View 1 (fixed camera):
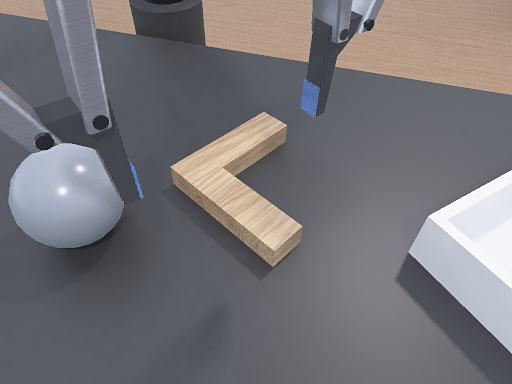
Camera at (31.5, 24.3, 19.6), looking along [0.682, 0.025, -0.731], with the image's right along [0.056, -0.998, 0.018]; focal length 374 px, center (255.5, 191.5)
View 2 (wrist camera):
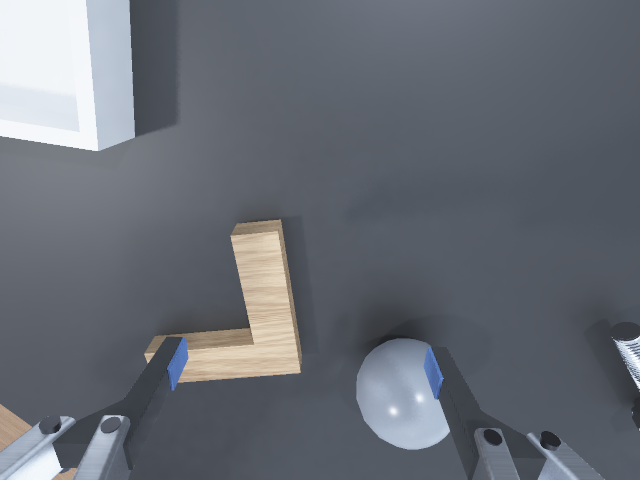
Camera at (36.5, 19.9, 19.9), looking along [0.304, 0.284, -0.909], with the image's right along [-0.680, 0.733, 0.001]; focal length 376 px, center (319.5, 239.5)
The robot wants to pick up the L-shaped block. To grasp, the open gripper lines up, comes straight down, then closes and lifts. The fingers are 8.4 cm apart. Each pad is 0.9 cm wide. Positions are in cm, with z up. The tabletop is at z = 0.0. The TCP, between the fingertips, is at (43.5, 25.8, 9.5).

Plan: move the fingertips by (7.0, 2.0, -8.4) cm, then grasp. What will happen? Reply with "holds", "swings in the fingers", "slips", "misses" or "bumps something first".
bumps something first

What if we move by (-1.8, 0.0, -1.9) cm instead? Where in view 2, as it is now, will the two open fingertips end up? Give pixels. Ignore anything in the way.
(231, 286) and (449, 295)

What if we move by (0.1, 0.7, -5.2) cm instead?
(233, 284) and (406, 291)

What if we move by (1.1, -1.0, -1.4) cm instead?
(161, 324) and (377, 332)
